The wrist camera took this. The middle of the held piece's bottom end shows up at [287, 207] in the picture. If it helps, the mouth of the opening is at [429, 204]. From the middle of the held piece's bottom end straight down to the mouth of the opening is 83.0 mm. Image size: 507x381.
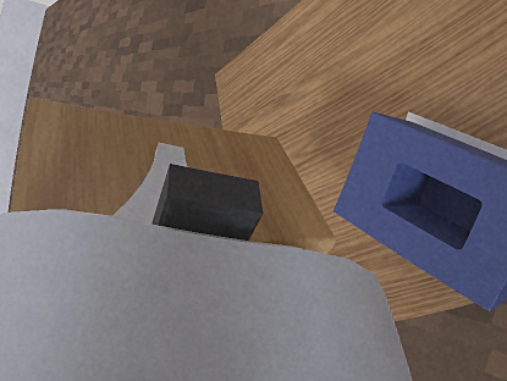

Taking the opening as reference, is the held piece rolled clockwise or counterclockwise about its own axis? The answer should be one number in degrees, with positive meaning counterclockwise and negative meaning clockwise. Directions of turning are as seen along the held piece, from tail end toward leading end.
-17

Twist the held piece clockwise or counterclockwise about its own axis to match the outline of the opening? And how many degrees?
counterclockwise, 17 degrees

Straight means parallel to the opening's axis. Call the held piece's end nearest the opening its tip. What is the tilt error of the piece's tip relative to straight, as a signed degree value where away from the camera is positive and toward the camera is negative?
-11°

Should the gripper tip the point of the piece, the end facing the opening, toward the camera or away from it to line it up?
Away from it

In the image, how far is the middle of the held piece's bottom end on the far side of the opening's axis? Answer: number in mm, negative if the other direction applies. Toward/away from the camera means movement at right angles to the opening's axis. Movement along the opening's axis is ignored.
2

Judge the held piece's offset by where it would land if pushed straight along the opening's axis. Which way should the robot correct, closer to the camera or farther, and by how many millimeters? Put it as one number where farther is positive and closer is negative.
-2 mm
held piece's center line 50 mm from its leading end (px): [114, 193]
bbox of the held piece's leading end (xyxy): [251, 135, 337, 288]
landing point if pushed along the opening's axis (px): [424, 204]
